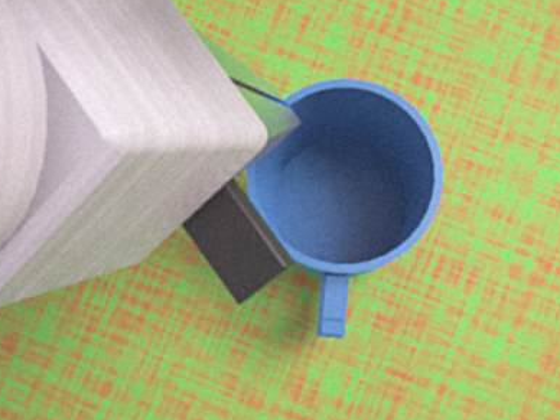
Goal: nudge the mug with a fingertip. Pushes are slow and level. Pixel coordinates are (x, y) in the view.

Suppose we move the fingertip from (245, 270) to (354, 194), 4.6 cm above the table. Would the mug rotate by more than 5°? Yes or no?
No
